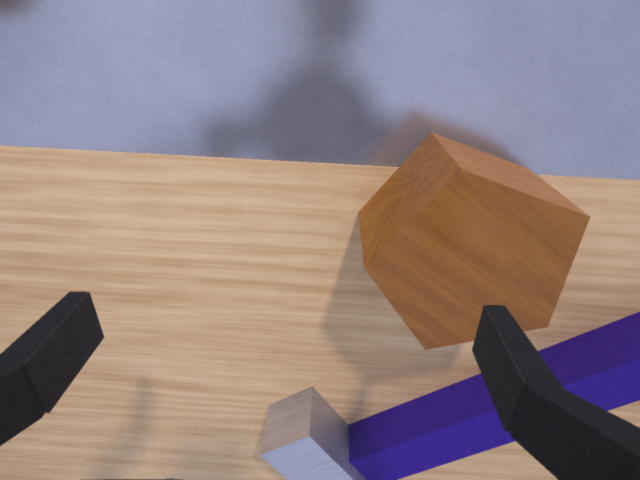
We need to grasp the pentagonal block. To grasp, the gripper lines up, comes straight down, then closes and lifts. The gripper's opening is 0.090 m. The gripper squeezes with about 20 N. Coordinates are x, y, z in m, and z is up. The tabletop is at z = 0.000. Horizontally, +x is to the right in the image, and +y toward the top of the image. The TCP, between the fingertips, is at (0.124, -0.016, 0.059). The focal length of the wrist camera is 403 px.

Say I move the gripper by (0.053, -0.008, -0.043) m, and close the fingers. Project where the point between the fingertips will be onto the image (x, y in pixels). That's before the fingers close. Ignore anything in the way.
(457, 259)

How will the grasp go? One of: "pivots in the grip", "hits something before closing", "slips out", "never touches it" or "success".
success
